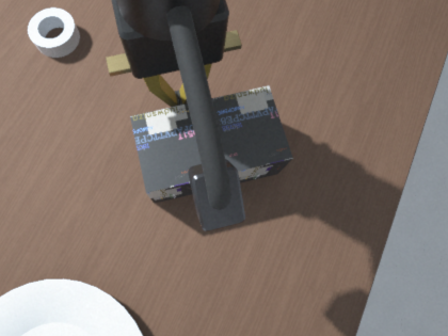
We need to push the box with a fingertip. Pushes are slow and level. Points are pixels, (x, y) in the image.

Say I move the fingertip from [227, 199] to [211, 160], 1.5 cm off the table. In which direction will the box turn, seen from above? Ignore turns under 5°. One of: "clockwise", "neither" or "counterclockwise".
neither
